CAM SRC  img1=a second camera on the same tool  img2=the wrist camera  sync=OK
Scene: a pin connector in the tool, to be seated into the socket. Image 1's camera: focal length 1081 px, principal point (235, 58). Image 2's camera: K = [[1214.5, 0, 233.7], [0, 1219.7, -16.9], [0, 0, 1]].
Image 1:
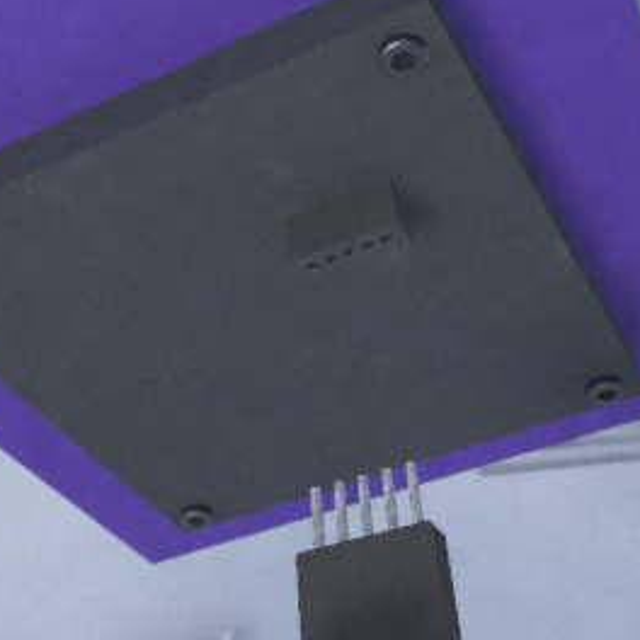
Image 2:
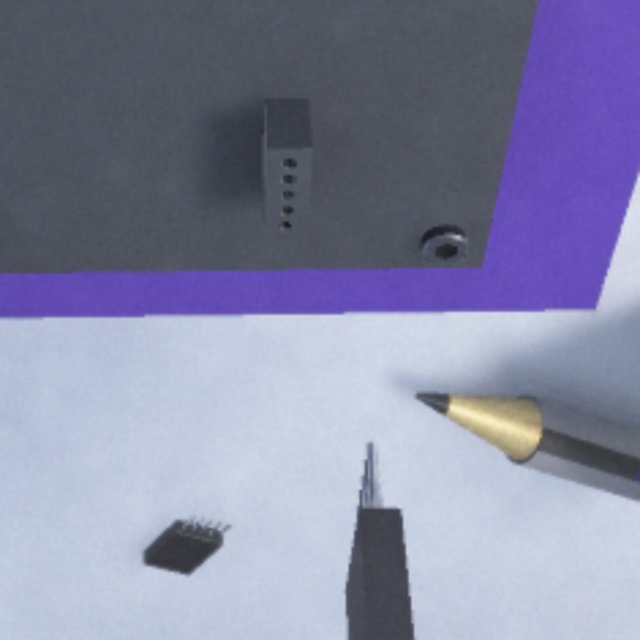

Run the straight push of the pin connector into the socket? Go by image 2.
No. Shift the pin connector 5.2 mm to the left and 0.7 mm nearer to the camera. Then slide it straight in.
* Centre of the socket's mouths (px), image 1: (350, 253)
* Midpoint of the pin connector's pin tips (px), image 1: (362, 477)
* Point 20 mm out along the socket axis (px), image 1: (368, 394)
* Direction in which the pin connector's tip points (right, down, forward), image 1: [-0.01, -0.66, 0.75]
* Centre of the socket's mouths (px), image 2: (287, 195)
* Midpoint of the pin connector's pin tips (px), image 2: (366, 477)
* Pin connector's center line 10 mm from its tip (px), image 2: (375, 590)
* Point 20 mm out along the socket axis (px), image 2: (298, 355)
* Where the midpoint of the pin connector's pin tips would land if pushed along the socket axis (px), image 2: (335, 196)
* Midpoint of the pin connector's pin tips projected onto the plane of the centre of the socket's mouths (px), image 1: (332, 228)
